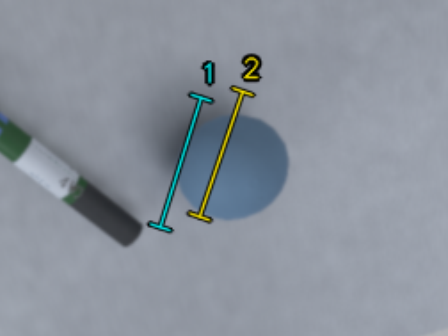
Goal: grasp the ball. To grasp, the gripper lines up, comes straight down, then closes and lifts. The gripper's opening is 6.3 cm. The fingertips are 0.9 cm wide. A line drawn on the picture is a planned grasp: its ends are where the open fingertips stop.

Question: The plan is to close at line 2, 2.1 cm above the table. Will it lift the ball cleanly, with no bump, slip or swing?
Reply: Yes.
